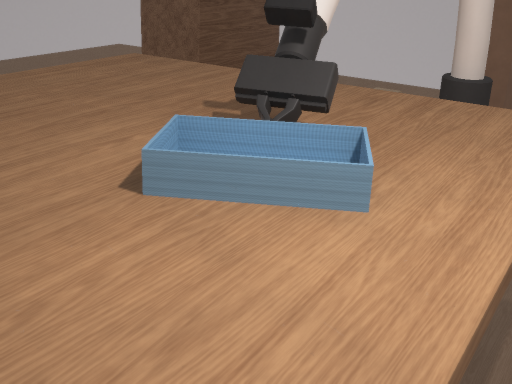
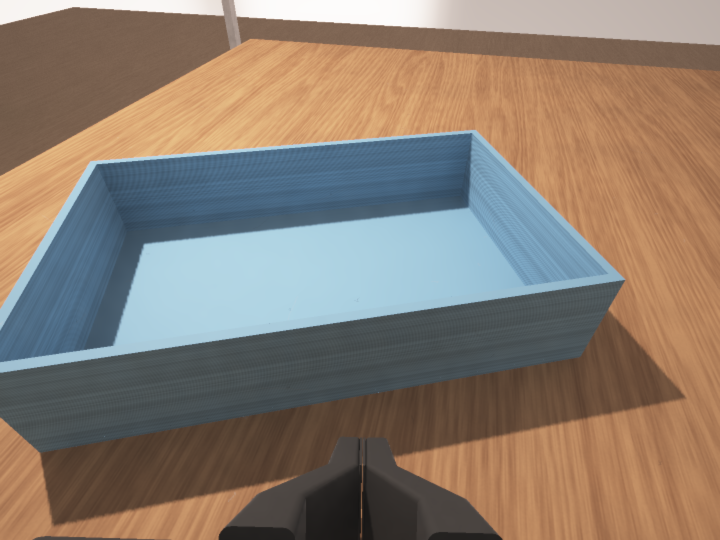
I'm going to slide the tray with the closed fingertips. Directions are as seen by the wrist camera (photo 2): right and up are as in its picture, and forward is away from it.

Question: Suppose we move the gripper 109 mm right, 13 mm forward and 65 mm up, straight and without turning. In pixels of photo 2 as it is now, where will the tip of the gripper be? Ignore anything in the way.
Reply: (690, 260)

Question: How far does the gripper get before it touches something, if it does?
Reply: All the way

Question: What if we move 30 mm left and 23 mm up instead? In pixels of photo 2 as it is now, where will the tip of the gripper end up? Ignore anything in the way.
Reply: (262, 397)

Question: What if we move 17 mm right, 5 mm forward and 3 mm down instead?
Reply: (415, 477)

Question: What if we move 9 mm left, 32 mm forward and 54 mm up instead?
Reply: (337, 289)

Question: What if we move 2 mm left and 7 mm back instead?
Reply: (355, 486)
